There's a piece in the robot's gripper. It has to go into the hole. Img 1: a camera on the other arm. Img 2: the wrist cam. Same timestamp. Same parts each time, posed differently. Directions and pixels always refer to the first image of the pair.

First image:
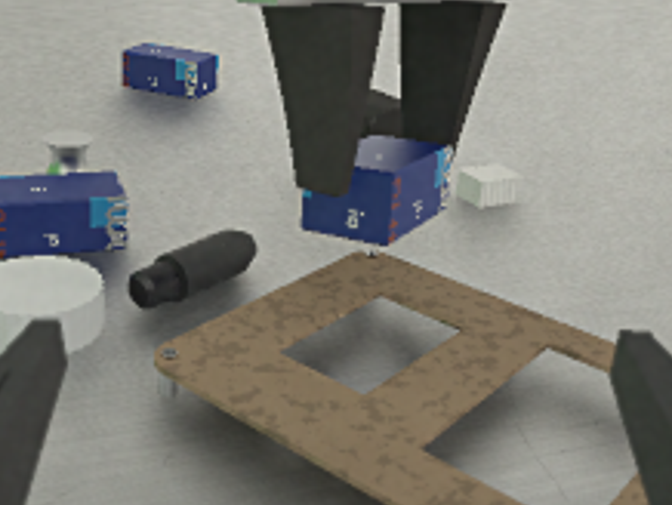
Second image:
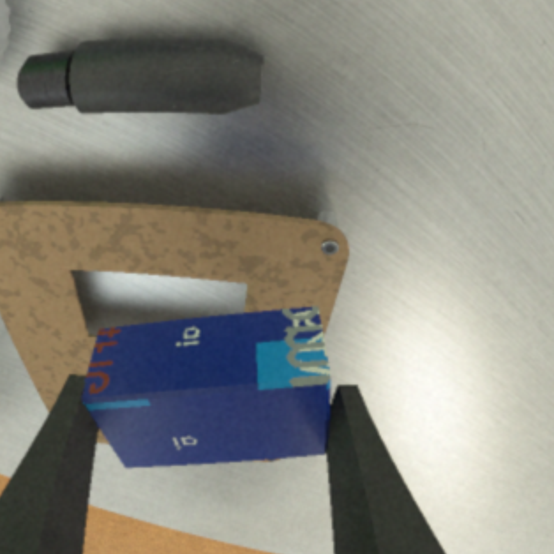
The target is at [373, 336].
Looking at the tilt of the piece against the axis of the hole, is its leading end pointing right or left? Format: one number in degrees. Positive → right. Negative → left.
2
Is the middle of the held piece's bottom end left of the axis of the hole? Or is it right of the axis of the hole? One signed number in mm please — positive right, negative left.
-3.1
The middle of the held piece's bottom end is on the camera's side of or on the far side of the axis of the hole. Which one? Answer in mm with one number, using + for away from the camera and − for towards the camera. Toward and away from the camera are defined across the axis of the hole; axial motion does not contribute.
24.7
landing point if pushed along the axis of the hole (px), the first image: [367, 295]
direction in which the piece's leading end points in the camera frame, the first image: [-0.04, 0.95, 0.30]

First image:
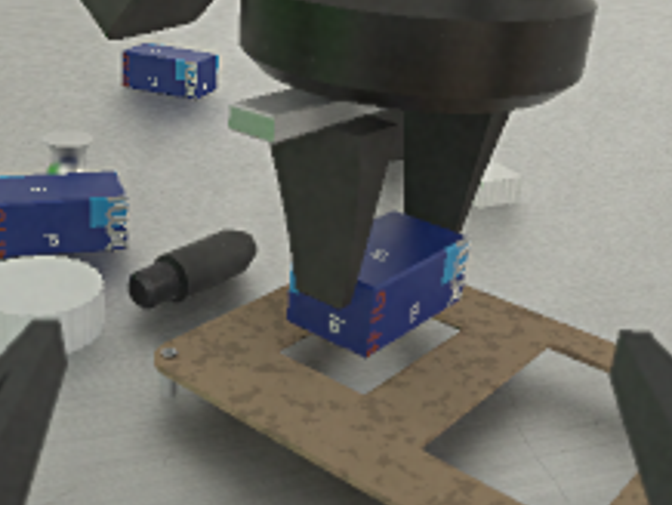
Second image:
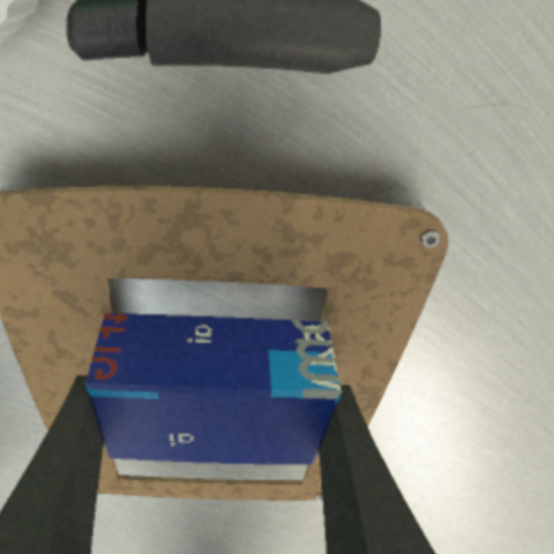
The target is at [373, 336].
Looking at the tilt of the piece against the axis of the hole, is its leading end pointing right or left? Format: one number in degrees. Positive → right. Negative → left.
0
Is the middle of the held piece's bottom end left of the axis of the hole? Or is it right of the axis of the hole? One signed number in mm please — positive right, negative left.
0.0
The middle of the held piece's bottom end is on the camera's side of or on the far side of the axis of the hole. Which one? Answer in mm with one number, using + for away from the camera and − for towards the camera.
0.0
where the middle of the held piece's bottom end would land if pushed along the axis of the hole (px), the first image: [373, 336]
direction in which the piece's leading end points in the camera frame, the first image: [-0.06, 0.91, 0.41]

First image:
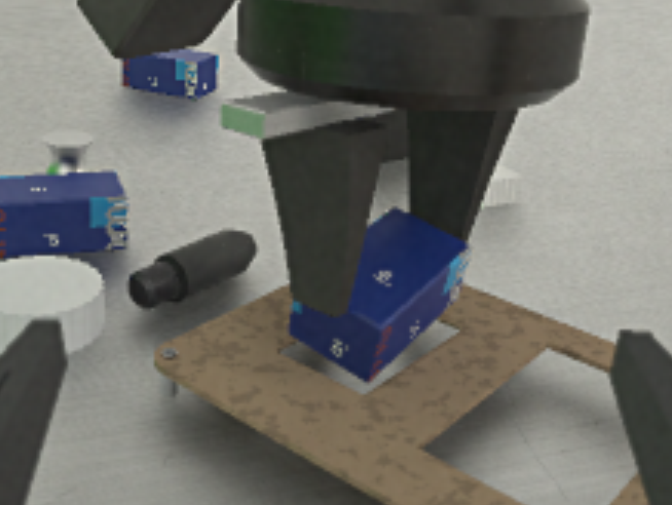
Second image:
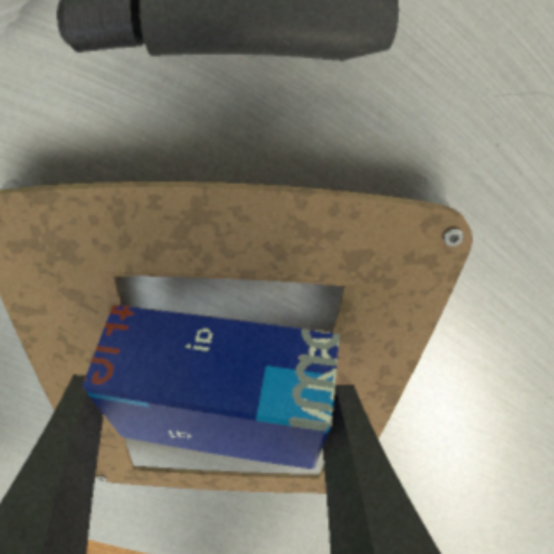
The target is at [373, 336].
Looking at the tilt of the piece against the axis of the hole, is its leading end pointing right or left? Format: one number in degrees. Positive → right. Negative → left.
-5
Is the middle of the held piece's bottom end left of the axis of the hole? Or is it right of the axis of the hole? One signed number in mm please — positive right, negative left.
-0.1
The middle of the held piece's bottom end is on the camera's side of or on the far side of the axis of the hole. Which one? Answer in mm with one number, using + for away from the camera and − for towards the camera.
0.2
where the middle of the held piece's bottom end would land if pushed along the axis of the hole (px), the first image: [372, 335]
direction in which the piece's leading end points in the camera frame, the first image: [-0.10, 0.78, 0.62]

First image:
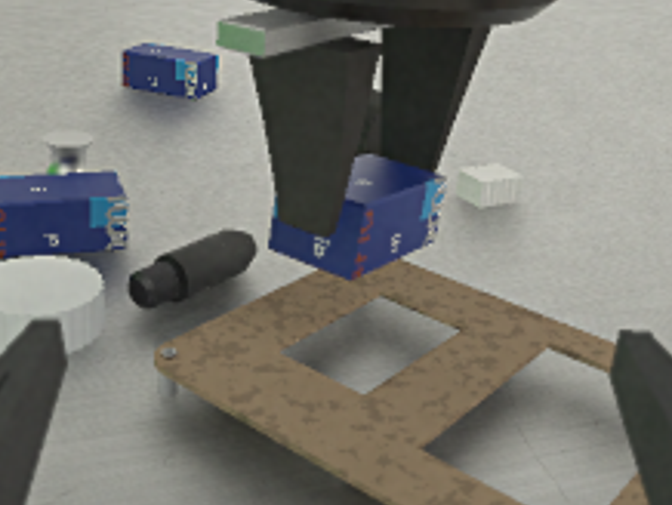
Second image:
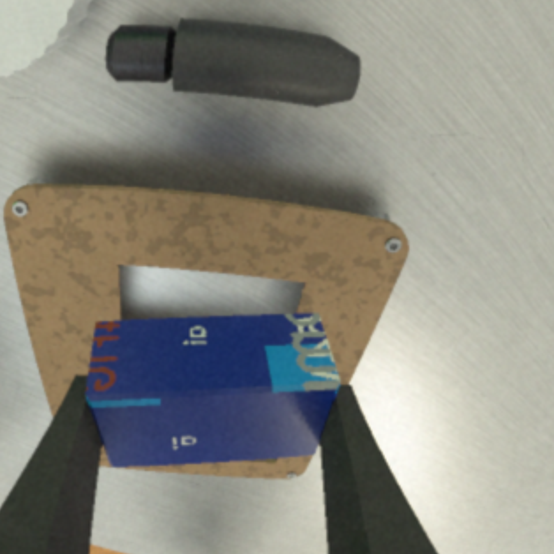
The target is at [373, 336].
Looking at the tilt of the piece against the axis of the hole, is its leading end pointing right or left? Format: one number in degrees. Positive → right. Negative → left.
-3
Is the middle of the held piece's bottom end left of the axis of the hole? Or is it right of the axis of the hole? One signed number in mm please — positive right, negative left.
-8.2
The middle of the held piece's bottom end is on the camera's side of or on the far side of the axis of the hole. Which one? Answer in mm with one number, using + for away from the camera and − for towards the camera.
5.6
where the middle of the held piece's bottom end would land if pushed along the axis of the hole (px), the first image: [345, 323]
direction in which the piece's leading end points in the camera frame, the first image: [-0.13, 0.93, 0.34]

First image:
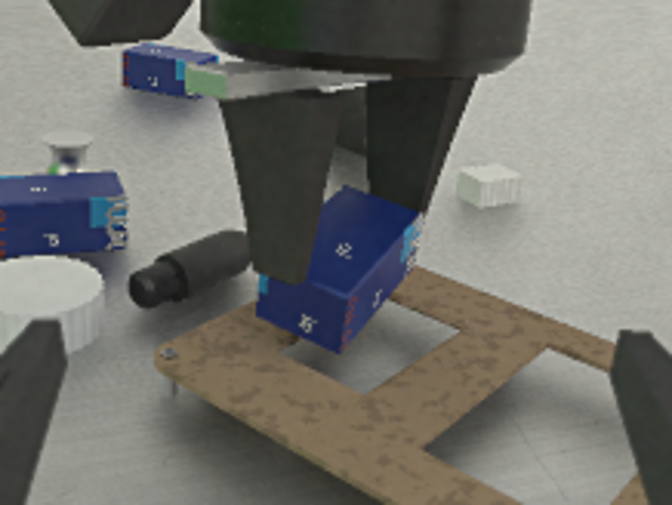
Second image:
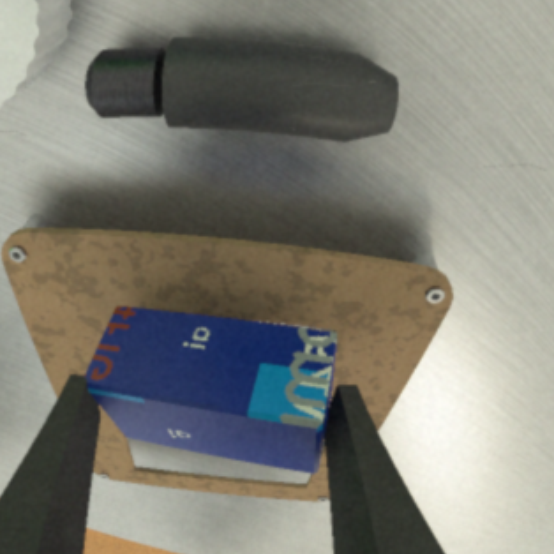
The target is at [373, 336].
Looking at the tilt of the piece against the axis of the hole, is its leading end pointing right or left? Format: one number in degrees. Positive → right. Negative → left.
-2
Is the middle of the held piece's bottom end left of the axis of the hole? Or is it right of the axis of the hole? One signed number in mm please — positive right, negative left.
-11.4
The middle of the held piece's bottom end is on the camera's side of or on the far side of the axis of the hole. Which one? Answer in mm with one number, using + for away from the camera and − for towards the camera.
8.0
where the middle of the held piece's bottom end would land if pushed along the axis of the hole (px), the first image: [334, 317]
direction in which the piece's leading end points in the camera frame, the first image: [-0.06, 0.80, 0.59]
